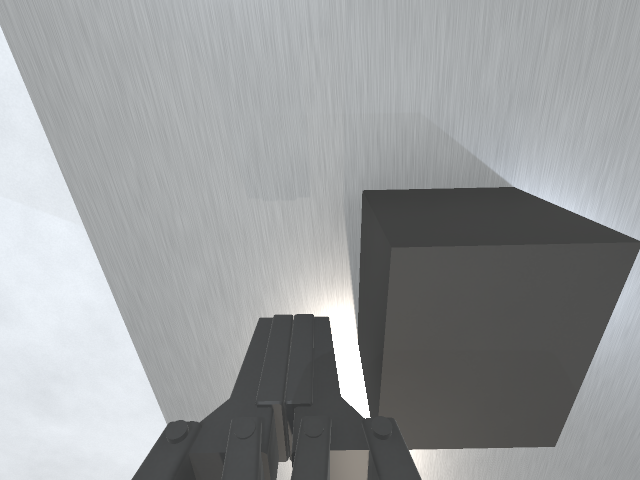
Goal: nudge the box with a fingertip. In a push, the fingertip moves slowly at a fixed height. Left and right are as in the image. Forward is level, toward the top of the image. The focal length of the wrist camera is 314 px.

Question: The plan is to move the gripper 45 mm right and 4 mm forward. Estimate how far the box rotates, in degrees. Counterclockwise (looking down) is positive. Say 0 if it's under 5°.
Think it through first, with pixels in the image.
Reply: The push goes from (295, 339) to (421, 330).
In the image, it goes mostly right.
The center of mass is at (450, 307). Projected to the push's height, it's at (462, 326).
The push's line passes through the center of mass.
Pushing right, through the center of mass, slides it with almost no turn.
Answer: 0
